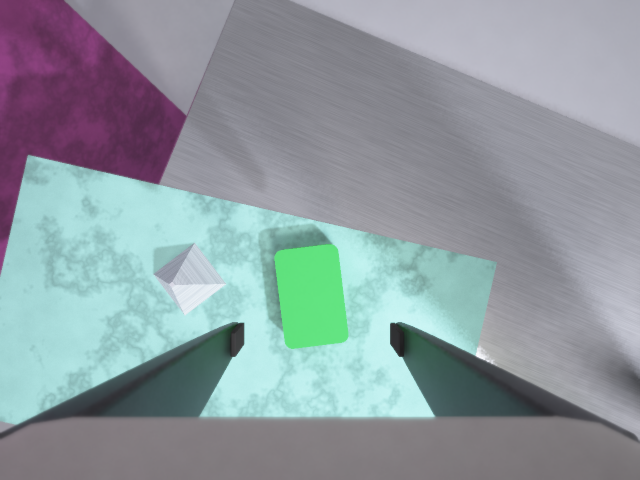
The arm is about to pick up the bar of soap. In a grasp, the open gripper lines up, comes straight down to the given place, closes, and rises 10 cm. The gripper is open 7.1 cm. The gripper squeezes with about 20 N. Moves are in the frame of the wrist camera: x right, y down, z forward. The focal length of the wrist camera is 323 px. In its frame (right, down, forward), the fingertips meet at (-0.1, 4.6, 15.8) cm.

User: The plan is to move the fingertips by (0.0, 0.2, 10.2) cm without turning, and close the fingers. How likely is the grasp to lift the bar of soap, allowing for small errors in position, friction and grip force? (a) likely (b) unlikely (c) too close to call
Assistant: a

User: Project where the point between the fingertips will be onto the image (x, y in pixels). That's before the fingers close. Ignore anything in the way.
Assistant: (318, 299)

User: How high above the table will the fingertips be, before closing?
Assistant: 1.2 cm

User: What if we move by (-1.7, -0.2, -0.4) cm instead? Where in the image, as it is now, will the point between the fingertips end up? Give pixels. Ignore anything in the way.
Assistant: (281, 331)

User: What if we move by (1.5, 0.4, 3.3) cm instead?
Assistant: (343, 324)
